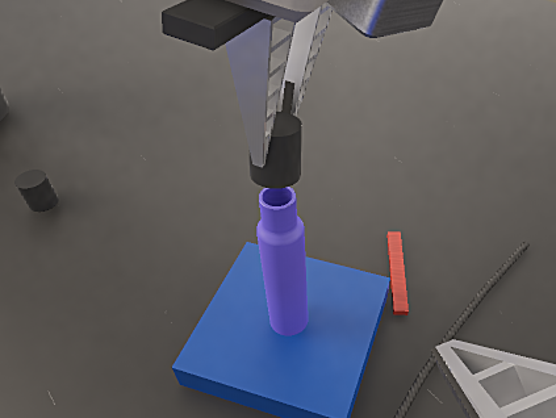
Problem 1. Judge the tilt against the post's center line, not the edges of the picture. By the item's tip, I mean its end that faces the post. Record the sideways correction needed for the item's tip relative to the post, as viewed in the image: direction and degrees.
Right, 4°
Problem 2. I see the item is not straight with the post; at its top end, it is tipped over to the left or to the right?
It is tipped to the right.
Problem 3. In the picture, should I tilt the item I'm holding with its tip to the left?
No
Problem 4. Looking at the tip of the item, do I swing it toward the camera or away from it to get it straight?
Away
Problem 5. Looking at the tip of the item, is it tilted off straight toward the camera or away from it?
Toward
